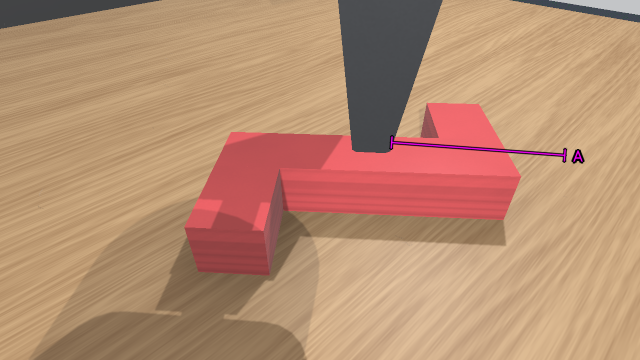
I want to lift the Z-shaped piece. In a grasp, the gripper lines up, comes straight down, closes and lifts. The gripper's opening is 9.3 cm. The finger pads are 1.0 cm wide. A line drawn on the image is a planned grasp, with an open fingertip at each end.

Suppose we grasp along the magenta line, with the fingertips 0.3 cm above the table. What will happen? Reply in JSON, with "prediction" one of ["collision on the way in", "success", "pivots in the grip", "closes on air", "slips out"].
{"prediction": "success"}
